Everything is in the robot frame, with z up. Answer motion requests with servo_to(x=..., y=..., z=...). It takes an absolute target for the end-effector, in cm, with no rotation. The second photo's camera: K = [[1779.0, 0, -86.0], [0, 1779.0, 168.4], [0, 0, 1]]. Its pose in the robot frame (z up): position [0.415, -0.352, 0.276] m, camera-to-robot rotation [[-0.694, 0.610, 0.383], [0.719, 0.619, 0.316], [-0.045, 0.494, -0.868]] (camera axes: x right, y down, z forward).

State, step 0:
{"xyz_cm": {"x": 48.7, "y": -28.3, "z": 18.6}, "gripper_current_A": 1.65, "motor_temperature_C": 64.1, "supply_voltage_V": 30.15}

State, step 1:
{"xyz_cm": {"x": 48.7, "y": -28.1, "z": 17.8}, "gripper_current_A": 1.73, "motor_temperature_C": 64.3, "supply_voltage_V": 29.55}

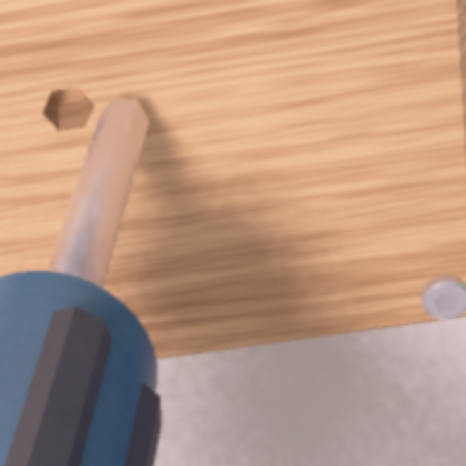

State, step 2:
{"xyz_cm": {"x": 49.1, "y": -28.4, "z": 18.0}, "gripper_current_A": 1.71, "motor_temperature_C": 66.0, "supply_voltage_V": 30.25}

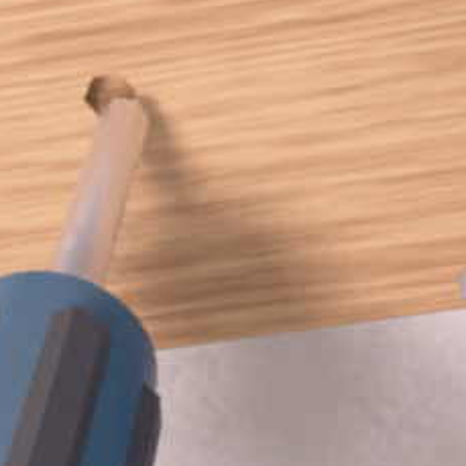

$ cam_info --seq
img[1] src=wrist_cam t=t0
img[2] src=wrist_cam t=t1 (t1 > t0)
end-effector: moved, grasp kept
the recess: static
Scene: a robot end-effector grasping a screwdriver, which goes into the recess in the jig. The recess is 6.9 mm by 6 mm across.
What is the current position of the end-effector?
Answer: {"x": 49.1, "y": -28.4, "z": 18.0}
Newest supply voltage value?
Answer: 30.25 V
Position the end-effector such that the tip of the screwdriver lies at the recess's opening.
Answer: servo_to(x=49.2, y=-28.5, z=17.4)
